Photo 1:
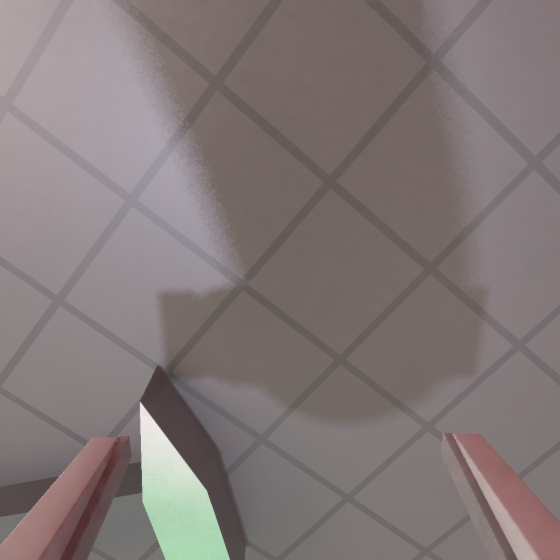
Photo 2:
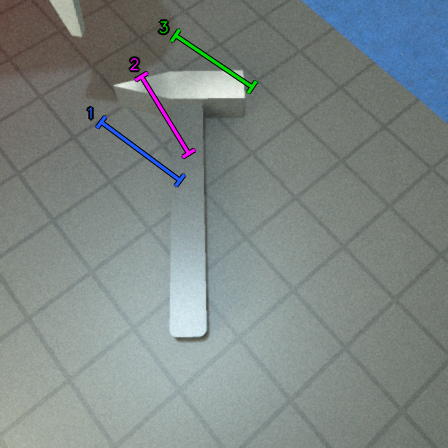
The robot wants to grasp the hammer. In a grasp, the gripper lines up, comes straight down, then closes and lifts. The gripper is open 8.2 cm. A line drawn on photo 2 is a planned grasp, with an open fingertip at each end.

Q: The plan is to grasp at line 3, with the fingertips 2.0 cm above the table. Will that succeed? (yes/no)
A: no
